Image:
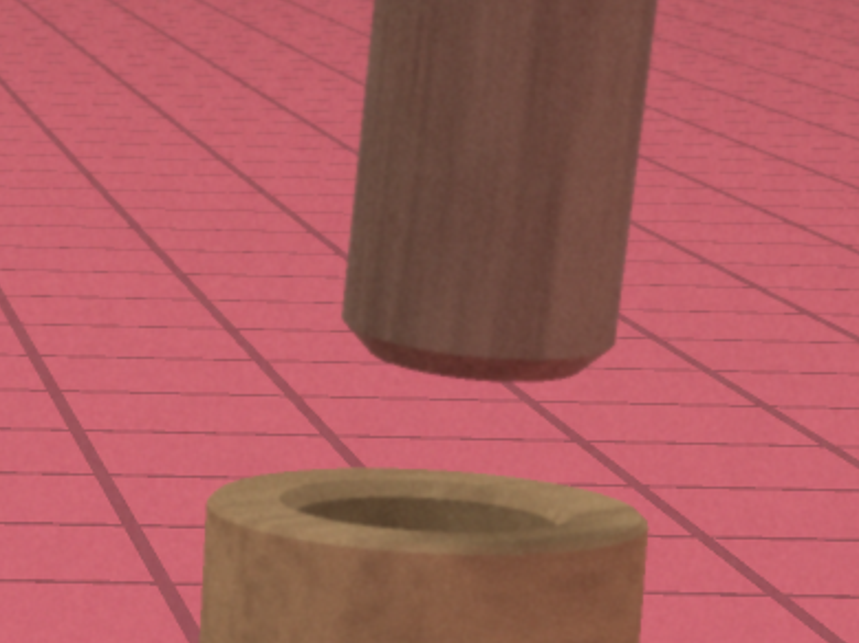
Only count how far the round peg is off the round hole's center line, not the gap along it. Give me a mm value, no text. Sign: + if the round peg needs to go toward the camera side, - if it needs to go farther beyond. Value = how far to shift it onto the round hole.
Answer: -10.1
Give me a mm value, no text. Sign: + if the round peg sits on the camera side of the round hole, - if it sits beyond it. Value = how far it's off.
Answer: 10.1
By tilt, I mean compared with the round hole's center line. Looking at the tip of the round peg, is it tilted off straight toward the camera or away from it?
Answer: Away
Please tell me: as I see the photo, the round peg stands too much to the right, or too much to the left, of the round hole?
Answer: Too much to the right
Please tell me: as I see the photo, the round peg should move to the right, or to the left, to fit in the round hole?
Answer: To the left
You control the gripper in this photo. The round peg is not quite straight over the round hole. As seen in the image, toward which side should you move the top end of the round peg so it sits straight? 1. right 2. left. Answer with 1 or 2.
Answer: 2
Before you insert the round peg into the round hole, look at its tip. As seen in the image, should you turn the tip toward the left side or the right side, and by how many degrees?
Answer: The right side, 2.7 degrees
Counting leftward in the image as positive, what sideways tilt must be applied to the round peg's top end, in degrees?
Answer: 2.7°
